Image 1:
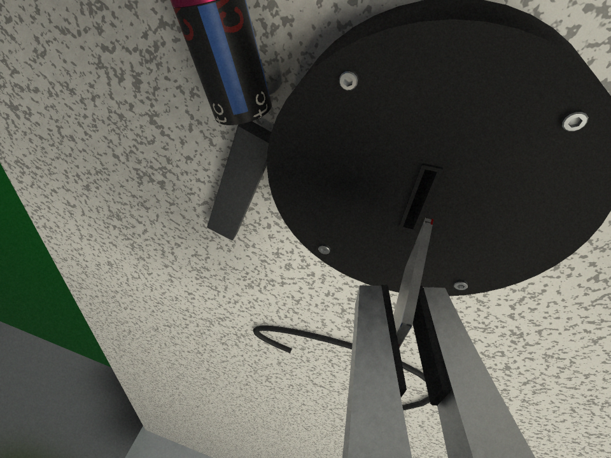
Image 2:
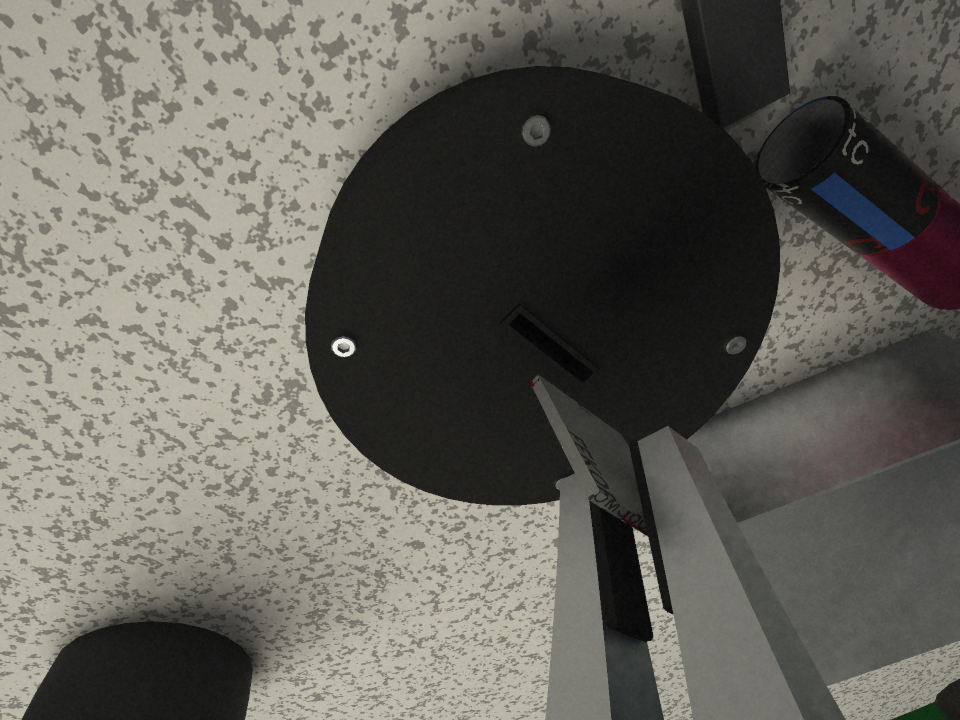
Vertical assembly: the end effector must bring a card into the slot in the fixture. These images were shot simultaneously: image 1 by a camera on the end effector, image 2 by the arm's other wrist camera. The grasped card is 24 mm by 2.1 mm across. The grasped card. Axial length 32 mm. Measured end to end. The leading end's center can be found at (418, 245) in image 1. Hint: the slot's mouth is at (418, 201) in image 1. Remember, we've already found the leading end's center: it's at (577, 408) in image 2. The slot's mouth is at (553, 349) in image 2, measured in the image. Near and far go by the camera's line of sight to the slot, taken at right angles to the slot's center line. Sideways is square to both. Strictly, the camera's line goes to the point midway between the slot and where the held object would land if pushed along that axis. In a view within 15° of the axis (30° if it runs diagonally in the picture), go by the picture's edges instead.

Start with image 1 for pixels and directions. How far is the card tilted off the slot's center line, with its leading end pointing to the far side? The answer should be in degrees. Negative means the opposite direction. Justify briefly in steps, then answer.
If it were straight, the card would be seen about 46° from end-on
It's seen about 49° from end-on
Its back end leans 49 - 46 = 3° to the far side, so its leading end points to the near side
Final answer: -3
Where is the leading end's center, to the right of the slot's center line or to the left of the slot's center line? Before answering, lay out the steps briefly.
Leading end at (418, 245), slot at (418, 201)
Gap along the axis ≈ 19.9 mm
Pushed straight in, it lands at (421, 202)
Its miss has a component of 3.2 px right
Scale that way ≈ 3.18 px/mm
Offset = 3.2 / 3.18 = 1.0 mm
Final answer: Right
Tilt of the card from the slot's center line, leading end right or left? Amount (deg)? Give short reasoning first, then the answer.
Leading end at (418, 245)
20 mm back along its center line: (404, 303)
If it were straight, that would be at (413, 303)
The difference has a component of 8.3 px left
At about 4.17 px/mm, that's 8.3 / 4.17 = 2.0 mm
Its back end leans asin(2.0 / 20) = 6° that way, so its leading end points right
Final answer: Right, 6°
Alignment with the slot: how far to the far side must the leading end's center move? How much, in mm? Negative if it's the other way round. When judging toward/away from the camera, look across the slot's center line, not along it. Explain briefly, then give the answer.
Image 1: leading end at (418, 245), slot at (418, 201)
Image 2: leading end at (577, 408), slot at (553, 349)
Let g be the gap along the axis, d the offset away from image 1's camera, and s the offset to the right in image 1
s ≈ 1.0 mm
In image 1 it looks 12.6 mm out along the axis: 0.63 g + 0.77 d - 0.01 s = 12.6
In image 2 it looks 12.3 mm out along the axis: 0.59 g - 0.67 d + 0.45 s = 12.3
Solving: g = 20.1 mm, d = 0.0 mm
Final answer: 0.0
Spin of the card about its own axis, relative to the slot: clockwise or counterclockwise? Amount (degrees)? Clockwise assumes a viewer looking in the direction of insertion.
Counterclockwise, 2°
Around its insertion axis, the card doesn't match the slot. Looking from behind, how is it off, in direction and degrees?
Counter-clockwise by 2°
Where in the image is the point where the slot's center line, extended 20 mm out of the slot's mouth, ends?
(414, 245)
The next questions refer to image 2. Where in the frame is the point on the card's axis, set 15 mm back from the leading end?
(605, 456)
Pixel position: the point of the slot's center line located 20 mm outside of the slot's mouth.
(580, 405)
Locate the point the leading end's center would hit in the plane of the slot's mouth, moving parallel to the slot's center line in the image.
(550, 353)
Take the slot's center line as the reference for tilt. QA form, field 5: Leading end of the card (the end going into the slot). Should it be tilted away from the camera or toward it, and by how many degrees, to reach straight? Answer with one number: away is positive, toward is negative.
-5°
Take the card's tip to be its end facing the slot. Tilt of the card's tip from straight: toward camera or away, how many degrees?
Away, 5°
